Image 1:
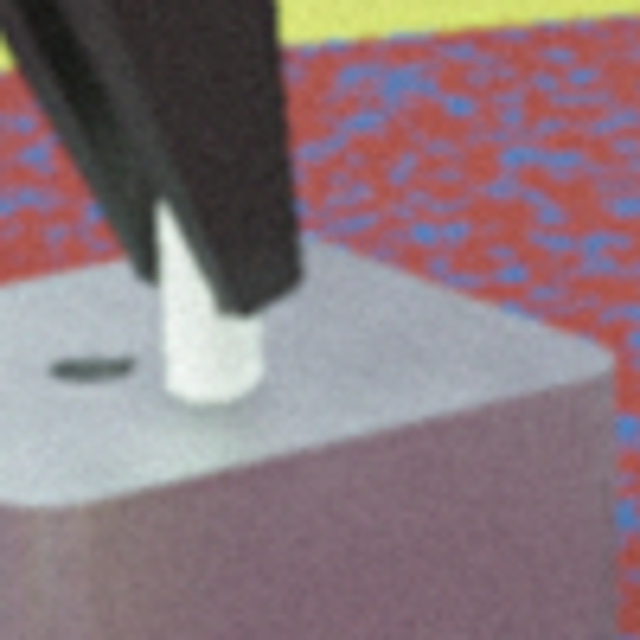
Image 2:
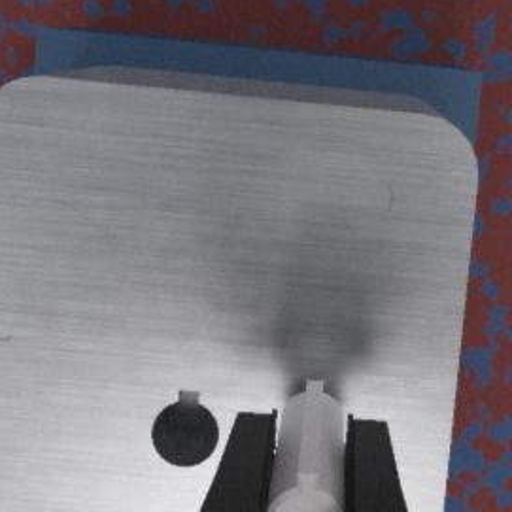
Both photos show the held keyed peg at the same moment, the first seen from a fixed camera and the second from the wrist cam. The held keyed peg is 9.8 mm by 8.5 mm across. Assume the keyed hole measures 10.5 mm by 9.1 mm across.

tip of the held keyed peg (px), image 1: [211, 390]
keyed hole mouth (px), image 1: [90, 369]
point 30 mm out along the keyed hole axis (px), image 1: [75, 84]
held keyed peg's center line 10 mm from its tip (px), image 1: [206, 295]
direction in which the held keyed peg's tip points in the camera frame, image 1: [0.02, 0.89, 0.46]
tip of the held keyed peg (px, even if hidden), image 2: [312, 419]
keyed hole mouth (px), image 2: [185, 434]
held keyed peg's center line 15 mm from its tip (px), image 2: [308, 478]
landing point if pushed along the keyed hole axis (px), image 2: [312, 416]
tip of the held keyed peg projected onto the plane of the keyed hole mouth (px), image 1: [212, 400]
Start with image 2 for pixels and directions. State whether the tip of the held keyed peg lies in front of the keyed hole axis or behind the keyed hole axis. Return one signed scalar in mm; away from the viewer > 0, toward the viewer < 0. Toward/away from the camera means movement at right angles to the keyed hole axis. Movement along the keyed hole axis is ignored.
-5.9
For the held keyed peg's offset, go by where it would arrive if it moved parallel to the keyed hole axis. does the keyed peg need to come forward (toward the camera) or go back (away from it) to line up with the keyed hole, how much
back, 5.9 mm
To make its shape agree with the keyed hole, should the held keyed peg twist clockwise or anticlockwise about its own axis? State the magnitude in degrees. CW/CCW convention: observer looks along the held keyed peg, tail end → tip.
1.6 deg clockwise
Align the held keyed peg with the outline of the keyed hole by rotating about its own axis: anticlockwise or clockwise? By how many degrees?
1.6 deg clockwise
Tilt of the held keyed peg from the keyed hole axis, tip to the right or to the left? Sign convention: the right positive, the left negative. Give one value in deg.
0.2
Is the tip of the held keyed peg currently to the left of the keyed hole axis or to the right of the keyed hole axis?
right
